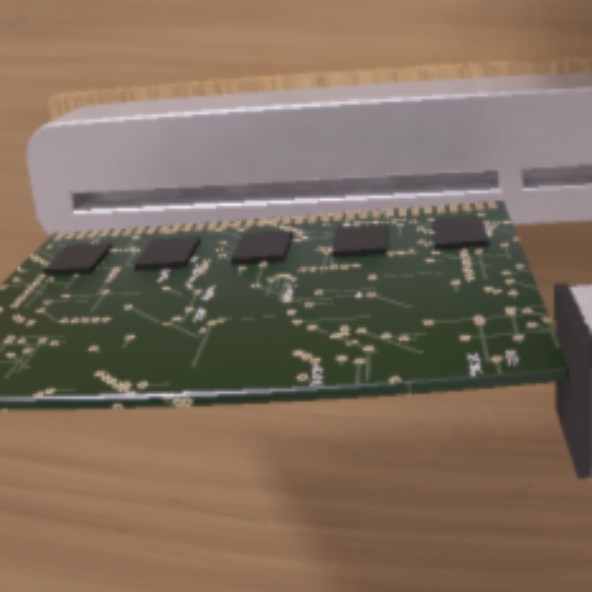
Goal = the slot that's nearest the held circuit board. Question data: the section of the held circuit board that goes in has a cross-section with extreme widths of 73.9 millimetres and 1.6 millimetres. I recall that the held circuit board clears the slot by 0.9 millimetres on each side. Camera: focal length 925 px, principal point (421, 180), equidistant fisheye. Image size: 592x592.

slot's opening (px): (274, 192)
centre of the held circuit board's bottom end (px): (270, 222)
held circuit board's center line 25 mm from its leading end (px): (247, 280)
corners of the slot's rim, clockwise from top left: (70, 193), (498, 170), (499, 189), (73, 211)
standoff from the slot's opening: 10.7 mm
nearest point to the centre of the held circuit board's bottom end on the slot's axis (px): (261, 210)
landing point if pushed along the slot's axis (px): (283, 203)

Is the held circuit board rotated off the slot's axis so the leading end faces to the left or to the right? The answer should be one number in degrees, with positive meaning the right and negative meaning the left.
-5

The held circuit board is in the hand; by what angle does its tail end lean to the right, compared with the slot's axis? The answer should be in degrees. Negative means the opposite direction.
5

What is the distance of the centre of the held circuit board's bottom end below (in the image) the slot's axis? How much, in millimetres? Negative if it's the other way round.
1.9

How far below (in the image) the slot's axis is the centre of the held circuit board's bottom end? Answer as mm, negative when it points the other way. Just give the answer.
1.9

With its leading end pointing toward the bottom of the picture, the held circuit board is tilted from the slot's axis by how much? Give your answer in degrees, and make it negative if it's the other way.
0
